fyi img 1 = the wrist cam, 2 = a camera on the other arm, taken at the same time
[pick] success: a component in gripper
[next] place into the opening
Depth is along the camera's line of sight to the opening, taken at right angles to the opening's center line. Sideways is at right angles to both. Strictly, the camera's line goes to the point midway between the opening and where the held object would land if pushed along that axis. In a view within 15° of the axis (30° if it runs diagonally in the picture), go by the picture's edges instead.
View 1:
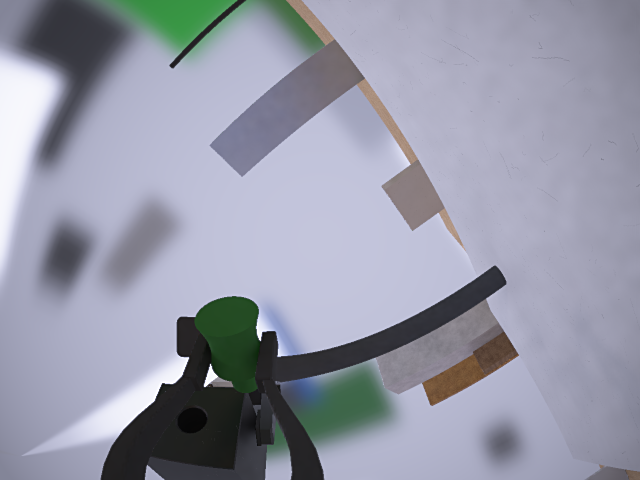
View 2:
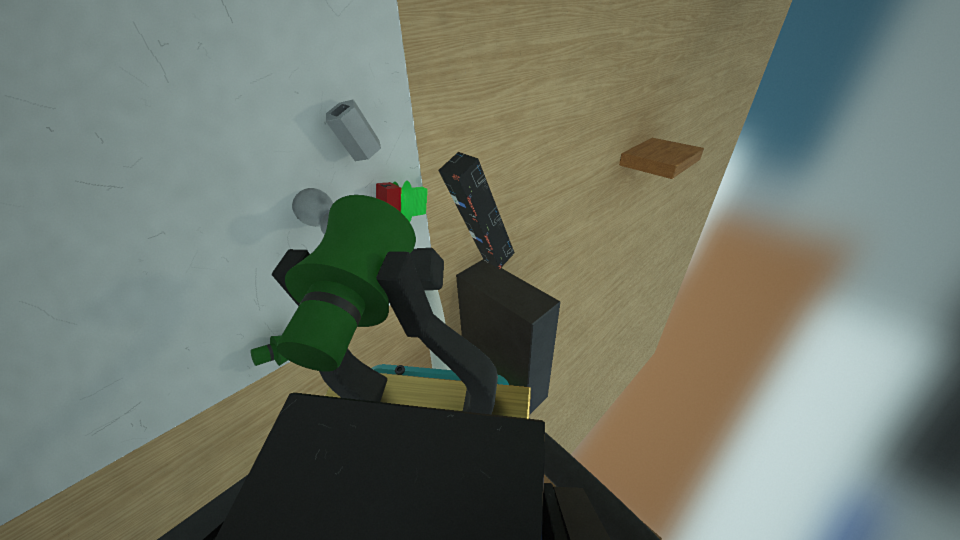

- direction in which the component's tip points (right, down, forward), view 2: [-0.15, 0.75, -0.65]
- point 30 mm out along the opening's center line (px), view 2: [459, 331]
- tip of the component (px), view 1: [247, 382]
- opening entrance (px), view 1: [191, 419]
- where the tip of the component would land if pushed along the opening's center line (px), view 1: [250, 393]
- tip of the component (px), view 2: [307, 357]
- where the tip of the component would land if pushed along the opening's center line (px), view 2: [287, 396]
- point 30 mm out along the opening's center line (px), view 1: [168, 381]
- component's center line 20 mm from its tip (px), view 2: [342, 289]
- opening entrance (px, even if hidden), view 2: [435, 440]
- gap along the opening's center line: 9.2 mm
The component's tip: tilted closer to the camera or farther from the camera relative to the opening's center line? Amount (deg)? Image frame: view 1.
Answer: 0°
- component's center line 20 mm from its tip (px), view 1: [238, 354]
